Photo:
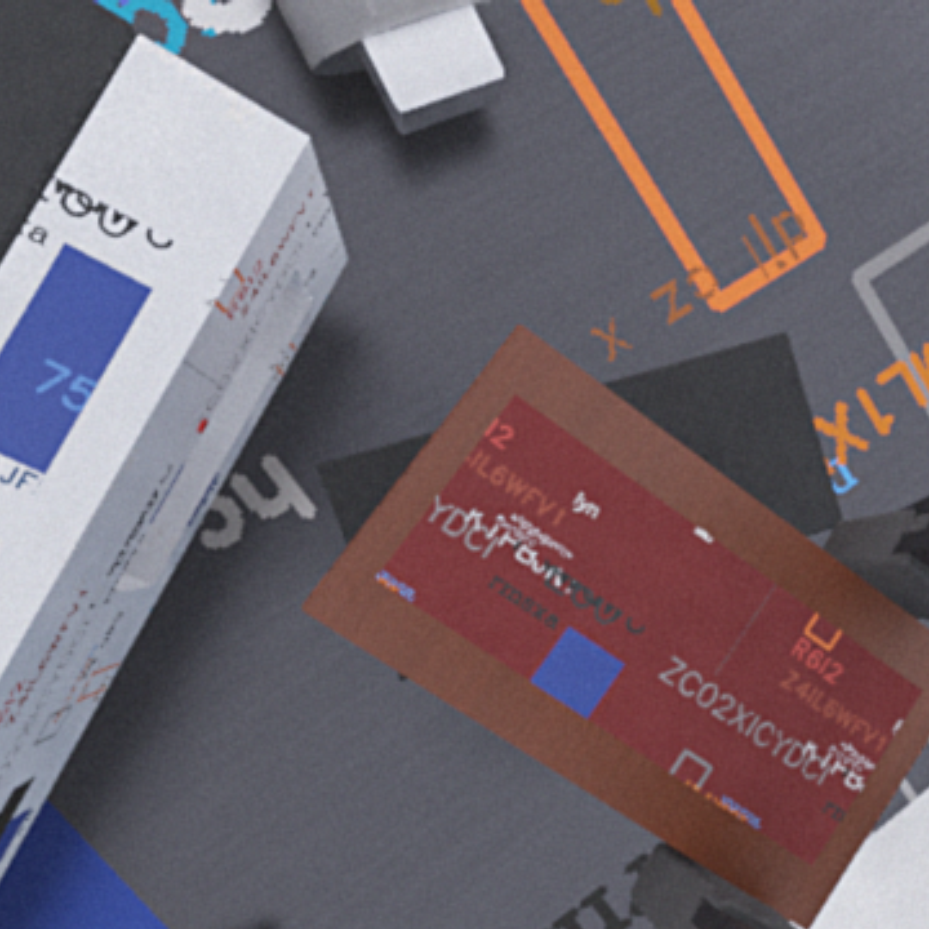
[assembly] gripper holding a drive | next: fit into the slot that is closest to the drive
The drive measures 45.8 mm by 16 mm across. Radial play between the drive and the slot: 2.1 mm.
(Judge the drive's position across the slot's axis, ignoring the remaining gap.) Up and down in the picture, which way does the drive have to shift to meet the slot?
Down
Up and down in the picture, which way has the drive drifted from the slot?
Up
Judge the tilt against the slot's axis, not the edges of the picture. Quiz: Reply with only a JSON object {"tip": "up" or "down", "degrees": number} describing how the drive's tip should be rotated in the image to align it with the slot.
{"tip": "down", "degrees": 8}
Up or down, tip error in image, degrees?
Up 8°
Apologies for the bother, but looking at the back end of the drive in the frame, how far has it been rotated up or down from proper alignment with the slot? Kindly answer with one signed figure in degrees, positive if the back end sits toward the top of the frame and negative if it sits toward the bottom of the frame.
-8°
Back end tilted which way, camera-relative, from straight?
Toward the camera.
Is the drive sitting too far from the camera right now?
No
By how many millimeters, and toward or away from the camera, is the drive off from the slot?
19.7 mm toward the camera.
